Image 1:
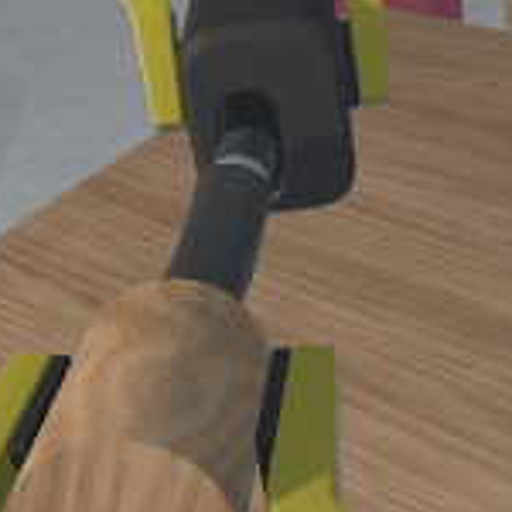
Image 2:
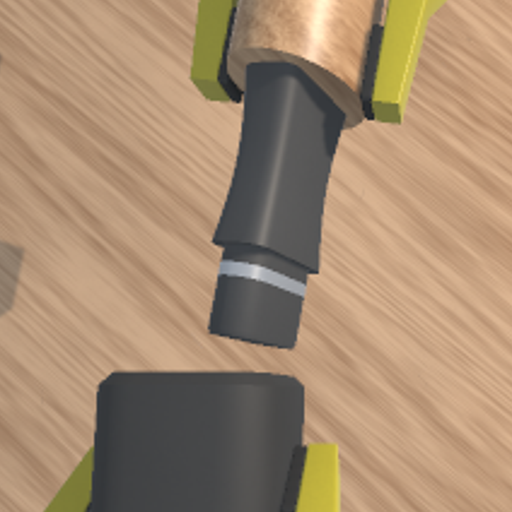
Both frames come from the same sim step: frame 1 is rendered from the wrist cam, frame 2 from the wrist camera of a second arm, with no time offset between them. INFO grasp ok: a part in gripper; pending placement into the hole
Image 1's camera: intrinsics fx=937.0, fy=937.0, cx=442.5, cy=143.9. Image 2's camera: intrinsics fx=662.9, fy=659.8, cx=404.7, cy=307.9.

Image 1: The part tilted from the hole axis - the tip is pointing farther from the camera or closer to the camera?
closer
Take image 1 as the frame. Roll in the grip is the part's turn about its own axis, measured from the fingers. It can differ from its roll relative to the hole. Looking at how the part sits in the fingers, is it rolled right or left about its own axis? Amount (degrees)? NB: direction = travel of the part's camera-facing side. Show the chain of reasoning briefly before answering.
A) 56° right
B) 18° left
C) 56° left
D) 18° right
Across its tip, its midline runs from (216, 171) to (268, 183)
Square in the fingers, that would run from (216, 178) to (269, 176)
So it's rolled about 18° right
Answer: D
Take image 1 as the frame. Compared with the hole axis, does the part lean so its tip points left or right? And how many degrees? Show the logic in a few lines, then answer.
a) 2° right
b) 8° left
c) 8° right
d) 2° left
Tip at (242, 177)
50 mm back along its center line: (169, 401)
If it were straight, that would be at (232, 393)
The difference has a component of 63.9 px left
At about 8.81 px/mm, that's 63.9 / 8.81 = 7.3 mm
Its back end leans asin(7.3 / 50) = 8° that way, so its tip points right
Answer: c
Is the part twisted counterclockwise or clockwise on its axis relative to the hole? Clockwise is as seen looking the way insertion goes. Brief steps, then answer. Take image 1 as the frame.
Across its tip, its midline runs from (216, 171) to (268, 183)
Matched to the hole, that would run from (216, 179) to (268, 176)
So it's rolled about 19° clockwise
Answer: clockwise
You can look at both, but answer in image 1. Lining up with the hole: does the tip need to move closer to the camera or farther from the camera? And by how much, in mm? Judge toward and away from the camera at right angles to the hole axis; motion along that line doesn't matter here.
closer, 2.5 mm
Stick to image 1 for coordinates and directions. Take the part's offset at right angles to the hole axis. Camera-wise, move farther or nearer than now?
Nearer
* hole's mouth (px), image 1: (252, 147)
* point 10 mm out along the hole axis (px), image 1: (251, 177)
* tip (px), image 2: (253, 341)
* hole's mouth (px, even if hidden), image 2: (238, 375)
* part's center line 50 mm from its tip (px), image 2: (301, 78)
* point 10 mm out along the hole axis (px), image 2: (240, 317)
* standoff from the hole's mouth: 5.9 mm
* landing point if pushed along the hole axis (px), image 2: (252, 375)
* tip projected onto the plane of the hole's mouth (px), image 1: (243, 160)
